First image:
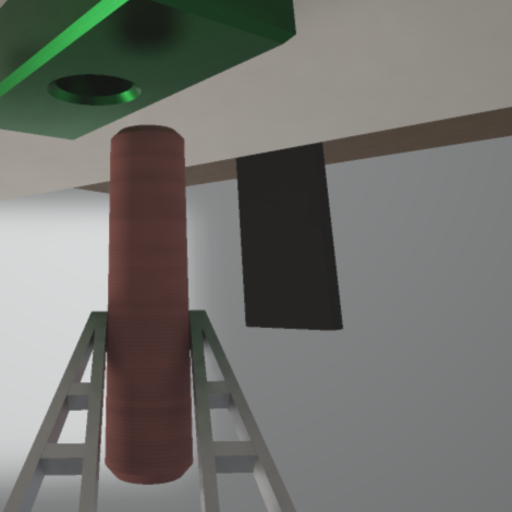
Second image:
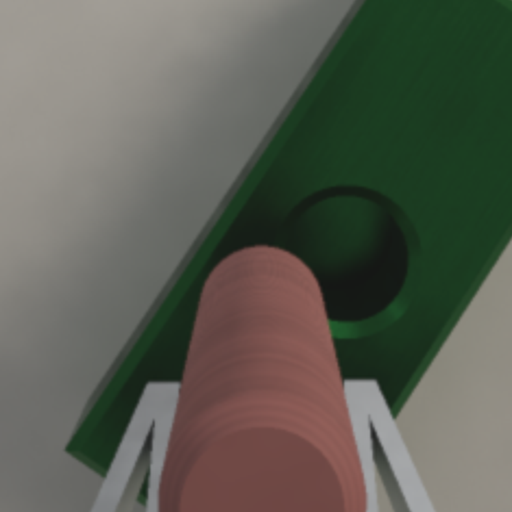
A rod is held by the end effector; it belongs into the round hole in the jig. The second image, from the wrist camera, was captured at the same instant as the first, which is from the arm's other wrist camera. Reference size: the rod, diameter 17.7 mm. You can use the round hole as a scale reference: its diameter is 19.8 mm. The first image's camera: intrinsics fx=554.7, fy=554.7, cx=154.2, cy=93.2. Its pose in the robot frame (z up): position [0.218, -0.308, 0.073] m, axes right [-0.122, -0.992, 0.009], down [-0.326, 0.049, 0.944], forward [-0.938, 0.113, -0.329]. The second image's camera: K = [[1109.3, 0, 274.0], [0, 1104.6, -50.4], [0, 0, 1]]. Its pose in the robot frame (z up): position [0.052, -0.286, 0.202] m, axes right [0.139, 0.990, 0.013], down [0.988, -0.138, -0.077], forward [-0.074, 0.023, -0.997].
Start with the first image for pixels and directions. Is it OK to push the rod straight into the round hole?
No. Shift the rod 13.3 mm left and 4.5 mm farther from the camera. Then slide it straight in.
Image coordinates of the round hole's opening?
x=94, y=91
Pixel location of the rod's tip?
x=147, y=132
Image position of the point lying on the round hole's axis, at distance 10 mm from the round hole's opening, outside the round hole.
x=93, y=129
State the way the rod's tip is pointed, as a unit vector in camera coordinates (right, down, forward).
[-0.01, -0.94, 0.33]
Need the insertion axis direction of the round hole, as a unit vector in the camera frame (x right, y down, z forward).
[-0.01, -0.94, 0.33]
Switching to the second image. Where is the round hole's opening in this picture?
x=347, y=261
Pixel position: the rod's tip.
x=261, y=305
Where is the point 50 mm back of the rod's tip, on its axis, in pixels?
x=261, y=426
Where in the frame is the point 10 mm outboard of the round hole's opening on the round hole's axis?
x=352, y=275
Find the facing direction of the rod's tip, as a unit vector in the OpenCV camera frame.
[-0.01, 0.08, 1.00]
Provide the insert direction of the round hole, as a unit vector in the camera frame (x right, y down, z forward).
[-0.01, 0.08, 1.00]
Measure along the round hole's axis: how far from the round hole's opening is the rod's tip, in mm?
11.9 mm
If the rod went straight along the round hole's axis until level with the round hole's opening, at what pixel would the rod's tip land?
x=261, y=286
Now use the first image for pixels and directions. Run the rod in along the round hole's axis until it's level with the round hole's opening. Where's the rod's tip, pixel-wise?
x=147, y=85
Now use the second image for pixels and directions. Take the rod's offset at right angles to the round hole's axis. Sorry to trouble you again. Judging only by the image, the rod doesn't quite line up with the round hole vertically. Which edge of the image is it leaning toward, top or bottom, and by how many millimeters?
Bottom, 3.9 mm
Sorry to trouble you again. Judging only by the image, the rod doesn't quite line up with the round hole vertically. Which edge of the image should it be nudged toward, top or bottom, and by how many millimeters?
Top, 3.9 mm
